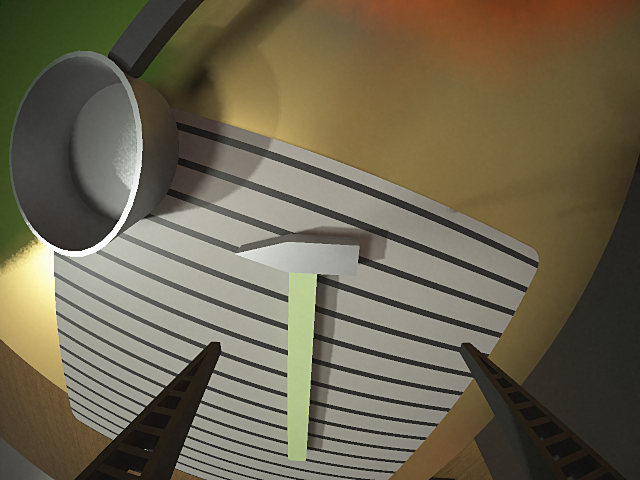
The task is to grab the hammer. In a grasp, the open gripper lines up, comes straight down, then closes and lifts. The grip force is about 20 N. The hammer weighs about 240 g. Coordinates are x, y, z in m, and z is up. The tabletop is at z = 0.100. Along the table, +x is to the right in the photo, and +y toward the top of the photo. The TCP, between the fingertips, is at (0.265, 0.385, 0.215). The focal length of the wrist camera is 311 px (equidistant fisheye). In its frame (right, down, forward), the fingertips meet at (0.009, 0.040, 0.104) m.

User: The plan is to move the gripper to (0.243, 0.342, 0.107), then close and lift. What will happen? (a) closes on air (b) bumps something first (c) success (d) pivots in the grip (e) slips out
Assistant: c

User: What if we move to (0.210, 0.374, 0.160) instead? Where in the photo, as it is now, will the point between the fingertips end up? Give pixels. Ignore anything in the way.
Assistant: (233, 304)

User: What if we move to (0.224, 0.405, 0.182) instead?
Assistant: (244, 266)

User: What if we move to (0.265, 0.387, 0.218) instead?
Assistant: (345, 352)

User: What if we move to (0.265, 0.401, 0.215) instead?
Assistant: (346, 312)
